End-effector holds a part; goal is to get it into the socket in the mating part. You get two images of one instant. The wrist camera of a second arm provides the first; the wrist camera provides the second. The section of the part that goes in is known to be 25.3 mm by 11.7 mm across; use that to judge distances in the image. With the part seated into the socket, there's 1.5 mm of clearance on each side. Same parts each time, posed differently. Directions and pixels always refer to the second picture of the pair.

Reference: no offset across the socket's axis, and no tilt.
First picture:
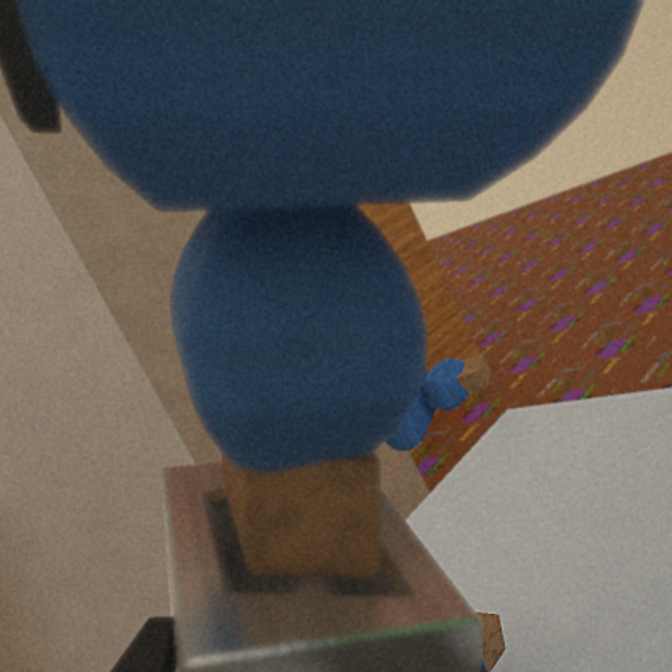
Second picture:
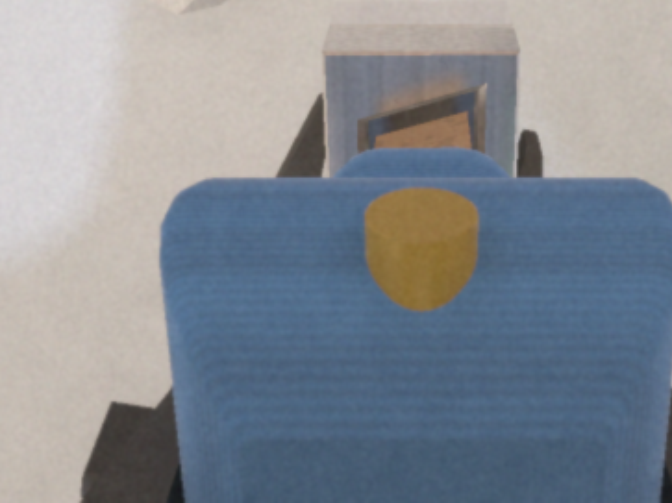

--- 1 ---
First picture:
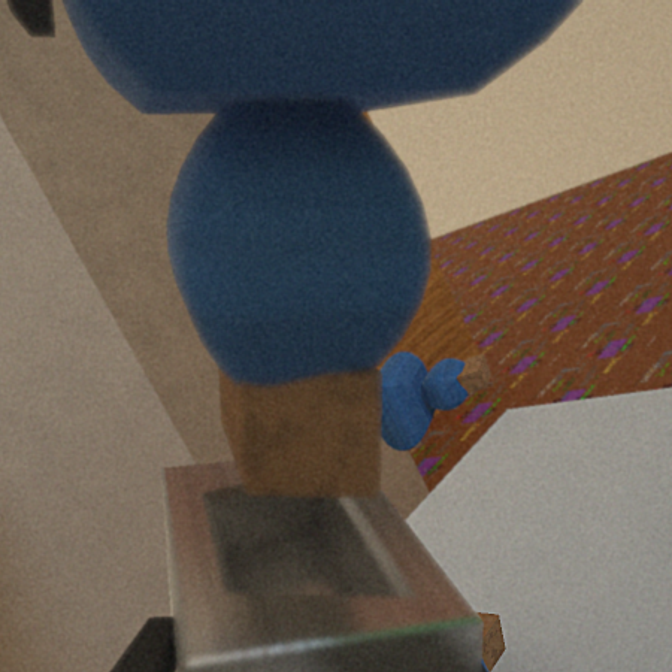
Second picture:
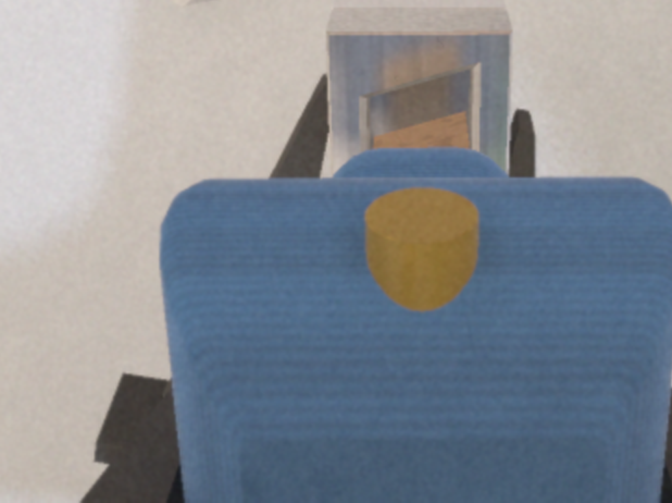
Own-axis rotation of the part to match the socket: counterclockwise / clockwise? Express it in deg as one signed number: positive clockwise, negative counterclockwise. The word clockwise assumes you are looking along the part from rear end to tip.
0
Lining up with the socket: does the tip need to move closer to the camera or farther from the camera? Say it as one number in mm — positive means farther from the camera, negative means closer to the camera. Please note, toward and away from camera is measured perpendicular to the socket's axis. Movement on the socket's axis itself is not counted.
0.0
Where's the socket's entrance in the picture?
(419,168)
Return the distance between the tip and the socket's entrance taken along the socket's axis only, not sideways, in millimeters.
8.2 mm

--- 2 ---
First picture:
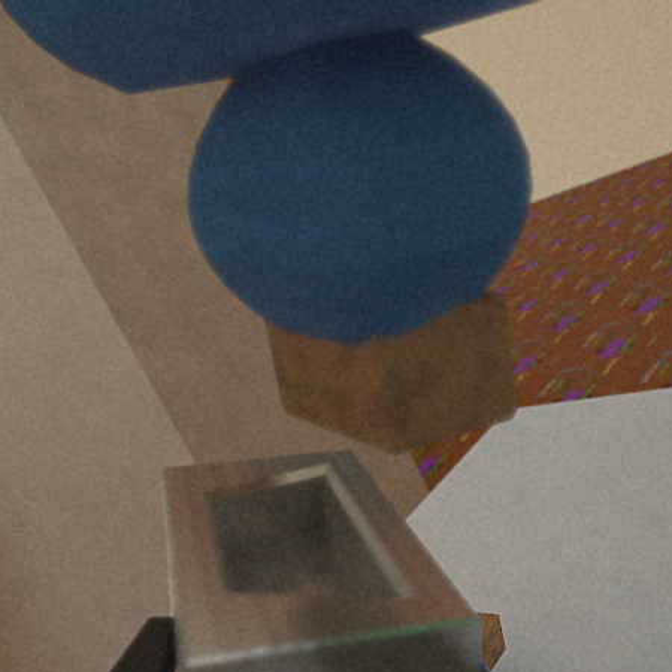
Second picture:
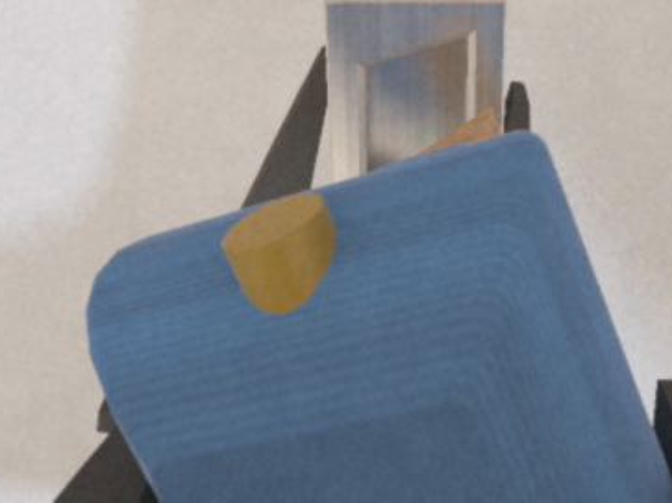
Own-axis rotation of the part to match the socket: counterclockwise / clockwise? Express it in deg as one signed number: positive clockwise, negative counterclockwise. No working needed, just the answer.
21
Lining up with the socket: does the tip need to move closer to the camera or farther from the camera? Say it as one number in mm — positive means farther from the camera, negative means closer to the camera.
-4.0
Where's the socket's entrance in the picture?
(416,135)
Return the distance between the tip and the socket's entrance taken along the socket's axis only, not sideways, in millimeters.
13.1 mm
